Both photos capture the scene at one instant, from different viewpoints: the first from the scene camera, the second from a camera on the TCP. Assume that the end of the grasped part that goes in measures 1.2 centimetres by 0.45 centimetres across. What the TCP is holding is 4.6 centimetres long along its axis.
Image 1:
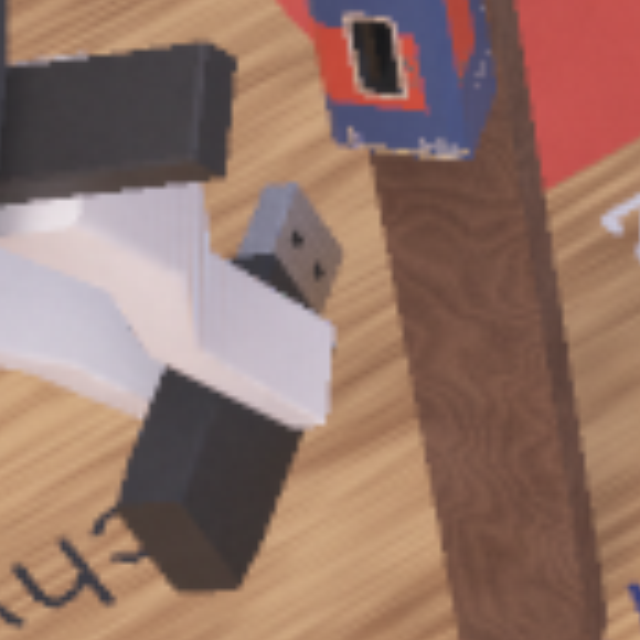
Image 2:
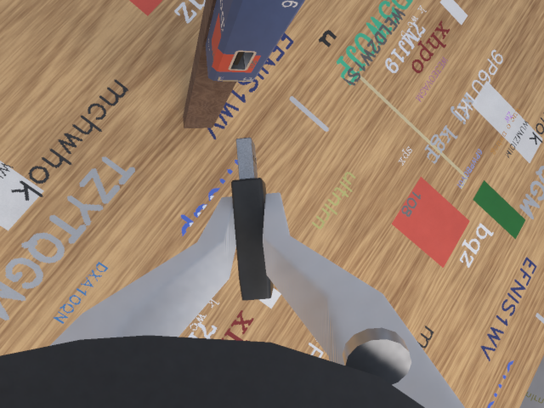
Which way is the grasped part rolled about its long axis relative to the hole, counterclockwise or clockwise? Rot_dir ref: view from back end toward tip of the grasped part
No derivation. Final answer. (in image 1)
Counterclockwise
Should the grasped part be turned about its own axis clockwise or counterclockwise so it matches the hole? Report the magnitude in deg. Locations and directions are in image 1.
Clockwise, 20°
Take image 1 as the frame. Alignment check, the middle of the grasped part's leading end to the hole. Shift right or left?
Right
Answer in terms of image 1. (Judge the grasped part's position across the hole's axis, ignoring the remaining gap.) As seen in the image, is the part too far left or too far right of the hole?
Too far left
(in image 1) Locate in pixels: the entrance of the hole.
(375, 56)
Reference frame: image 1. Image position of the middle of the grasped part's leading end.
(304, 219)
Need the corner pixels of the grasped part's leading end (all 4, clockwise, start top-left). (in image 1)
(263, 184), (298, 180), (346, 252), (311, 256)
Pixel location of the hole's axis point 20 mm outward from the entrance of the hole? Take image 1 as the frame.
(326, 187)
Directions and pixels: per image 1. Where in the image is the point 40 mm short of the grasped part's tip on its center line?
(194, 503)
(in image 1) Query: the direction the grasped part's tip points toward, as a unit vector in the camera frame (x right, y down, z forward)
[0.21, -0.69, 0.69]
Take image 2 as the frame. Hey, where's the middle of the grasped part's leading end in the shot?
(245, 141)
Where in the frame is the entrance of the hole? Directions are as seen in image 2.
(241, 61)
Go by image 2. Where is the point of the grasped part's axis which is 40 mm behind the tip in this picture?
(256, 274)
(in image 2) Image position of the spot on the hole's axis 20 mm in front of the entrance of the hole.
(247, 125)
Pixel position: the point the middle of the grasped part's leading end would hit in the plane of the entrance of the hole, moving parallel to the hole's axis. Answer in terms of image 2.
(238, 60)
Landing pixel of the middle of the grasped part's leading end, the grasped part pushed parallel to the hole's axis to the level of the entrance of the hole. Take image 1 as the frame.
(367, 54)
